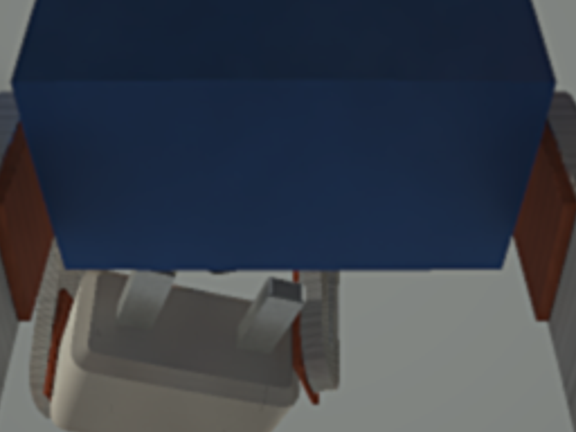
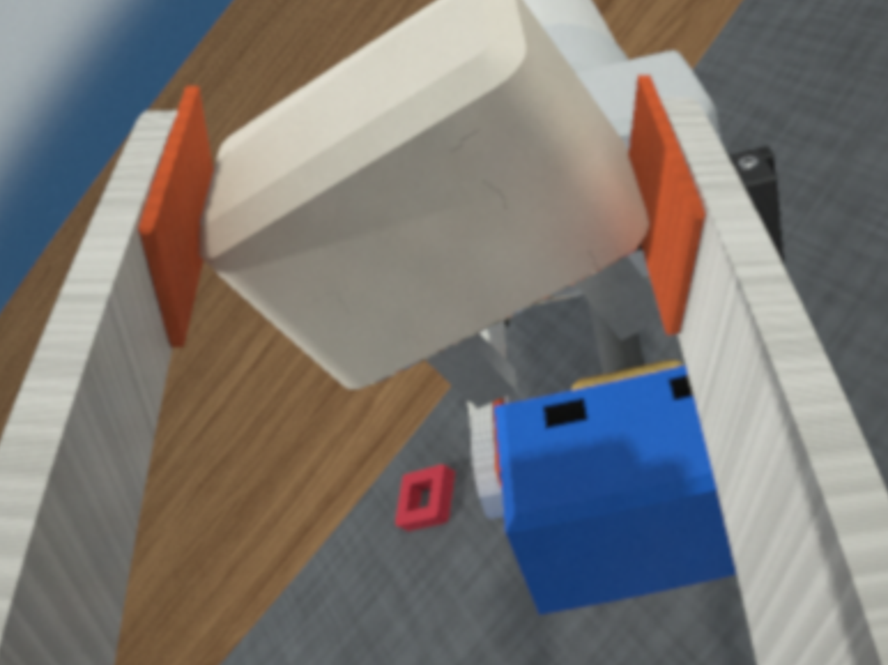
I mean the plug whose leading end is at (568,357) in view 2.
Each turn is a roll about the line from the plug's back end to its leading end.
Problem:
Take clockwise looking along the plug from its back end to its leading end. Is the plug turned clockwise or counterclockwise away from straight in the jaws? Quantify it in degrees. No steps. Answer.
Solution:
0 degrees
